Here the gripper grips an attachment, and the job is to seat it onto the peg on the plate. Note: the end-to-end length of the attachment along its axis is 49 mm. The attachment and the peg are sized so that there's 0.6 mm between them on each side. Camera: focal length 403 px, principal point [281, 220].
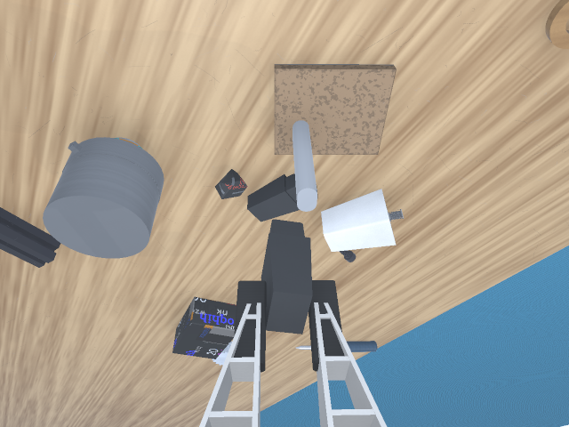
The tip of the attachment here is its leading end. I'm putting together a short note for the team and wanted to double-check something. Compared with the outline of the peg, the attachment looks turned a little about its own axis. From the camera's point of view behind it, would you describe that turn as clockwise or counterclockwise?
Clockwise

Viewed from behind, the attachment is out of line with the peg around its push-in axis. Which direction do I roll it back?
Counterclockwise

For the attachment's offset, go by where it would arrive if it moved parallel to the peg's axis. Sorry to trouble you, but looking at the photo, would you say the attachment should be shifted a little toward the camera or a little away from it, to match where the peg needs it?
away

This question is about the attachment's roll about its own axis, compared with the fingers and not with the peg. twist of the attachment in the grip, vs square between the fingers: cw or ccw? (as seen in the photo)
cw

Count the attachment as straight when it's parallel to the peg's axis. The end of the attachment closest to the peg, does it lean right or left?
It leans left.

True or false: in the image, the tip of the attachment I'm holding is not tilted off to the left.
False

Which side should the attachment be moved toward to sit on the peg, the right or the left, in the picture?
right

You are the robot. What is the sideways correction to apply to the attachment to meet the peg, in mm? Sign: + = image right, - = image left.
+12.2 mm

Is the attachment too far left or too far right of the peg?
left

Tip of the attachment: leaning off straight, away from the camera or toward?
Away
